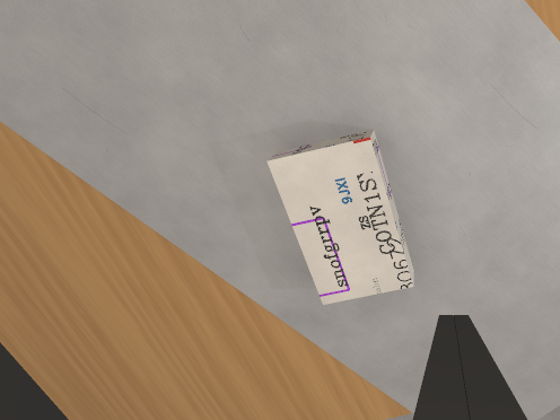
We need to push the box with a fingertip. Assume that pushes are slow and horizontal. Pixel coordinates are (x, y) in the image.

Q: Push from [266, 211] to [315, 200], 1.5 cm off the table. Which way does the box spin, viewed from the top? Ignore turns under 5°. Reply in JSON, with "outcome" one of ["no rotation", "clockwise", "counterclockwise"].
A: {"outcome": "clockwise"}
